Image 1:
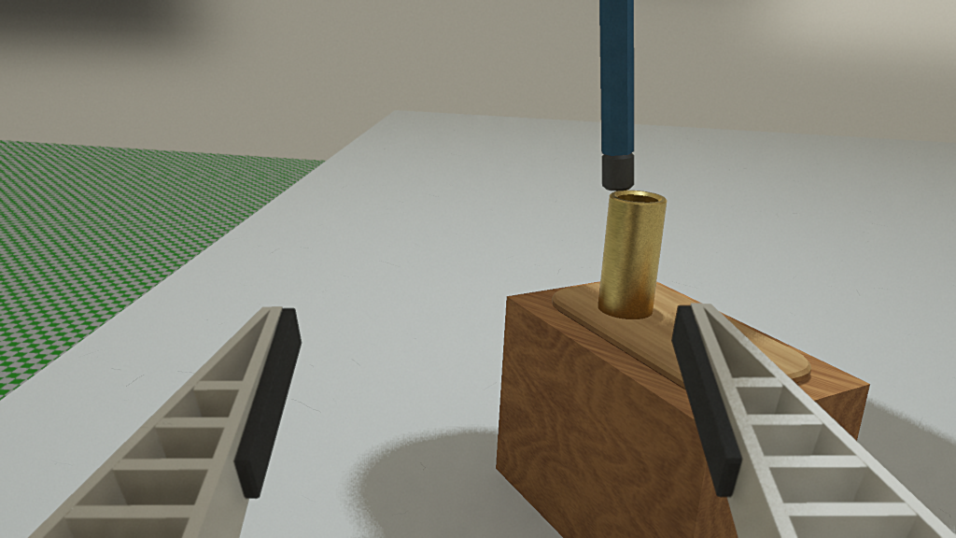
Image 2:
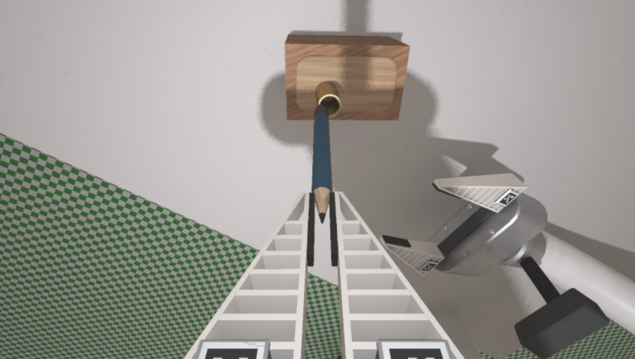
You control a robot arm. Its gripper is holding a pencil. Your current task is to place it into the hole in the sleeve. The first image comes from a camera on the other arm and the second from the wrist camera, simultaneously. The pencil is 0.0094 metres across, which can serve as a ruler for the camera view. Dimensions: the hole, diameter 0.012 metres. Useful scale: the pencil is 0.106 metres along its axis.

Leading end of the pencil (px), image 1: (618, 188)
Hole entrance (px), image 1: (638, 196)
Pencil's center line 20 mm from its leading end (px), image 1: (617, 120)
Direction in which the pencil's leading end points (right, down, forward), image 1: [0.07, 0.94, 0.34]
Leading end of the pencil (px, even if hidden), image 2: (321, 111)
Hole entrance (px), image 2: (329, 106)
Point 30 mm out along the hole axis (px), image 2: (333, 121)
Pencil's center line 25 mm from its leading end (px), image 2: (321, 128)
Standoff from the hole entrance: 1.5 mm
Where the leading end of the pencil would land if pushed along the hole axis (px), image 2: (321, 110)
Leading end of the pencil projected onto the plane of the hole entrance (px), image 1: (617, 193)
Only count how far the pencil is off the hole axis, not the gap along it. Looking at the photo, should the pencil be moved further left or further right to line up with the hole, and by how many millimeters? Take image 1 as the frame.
Further right, 6.1 mm
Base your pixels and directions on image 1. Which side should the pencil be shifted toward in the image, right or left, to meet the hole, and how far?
Right, 6.1 mm
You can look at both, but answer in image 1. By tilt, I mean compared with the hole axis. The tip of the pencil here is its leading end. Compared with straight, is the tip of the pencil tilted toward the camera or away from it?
The tip is tilted 1.6° away from the camera.
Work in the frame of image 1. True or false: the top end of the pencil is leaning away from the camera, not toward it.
False
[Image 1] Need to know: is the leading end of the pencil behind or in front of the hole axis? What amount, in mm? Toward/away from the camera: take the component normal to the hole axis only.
Behind, 2.2 mm
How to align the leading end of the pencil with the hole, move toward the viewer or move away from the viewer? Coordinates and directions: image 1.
Toward
